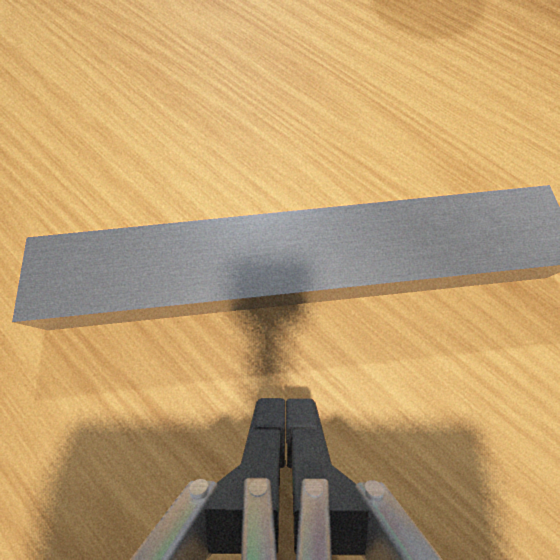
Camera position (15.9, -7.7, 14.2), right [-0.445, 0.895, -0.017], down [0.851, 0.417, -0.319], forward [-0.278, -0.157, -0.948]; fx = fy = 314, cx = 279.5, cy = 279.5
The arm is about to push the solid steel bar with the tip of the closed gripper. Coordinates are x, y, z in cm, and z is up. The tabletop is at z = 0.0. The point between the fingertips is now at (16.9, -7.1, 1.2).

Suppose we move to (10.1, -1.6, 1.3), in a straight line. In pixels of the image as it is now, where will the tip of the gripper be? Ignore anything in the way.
(480, 322)

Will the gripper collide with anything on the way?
No.
